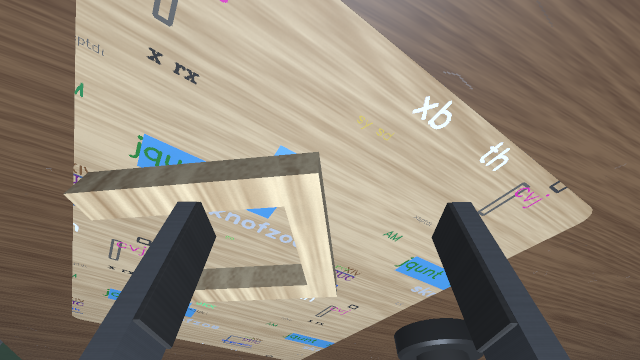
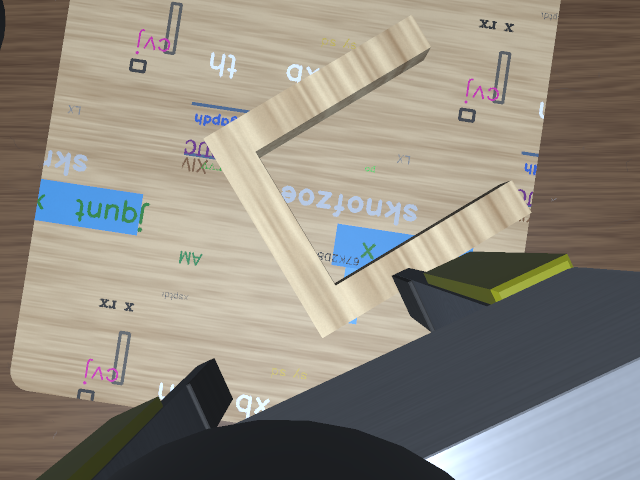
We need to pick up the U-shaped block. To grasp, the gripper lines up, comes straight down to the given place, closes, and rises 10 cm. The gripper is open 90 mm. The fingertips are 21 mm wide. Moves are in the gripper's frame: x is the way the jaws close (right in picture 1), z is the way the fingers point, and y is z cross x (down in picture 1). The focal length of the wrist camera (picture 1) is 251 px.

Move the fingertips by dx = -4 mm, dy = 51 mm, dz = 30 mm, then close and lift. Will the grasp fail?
No

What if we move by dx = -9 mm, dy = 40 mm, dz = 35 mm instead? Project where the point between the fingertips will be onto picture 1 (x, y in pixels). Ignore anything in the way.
(308, 219)

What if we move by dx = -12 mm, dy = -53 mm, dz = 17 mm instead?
(283, 63)

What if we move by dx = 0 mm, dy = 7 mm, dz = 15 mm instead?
(323, 204)

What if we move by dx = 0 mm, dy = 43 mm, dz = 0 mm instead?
(323, 276)

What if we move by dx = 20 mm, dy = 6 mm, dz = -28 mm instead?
(387, 300)

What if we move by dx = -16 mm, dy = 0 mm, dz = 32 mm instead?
(290, 170)
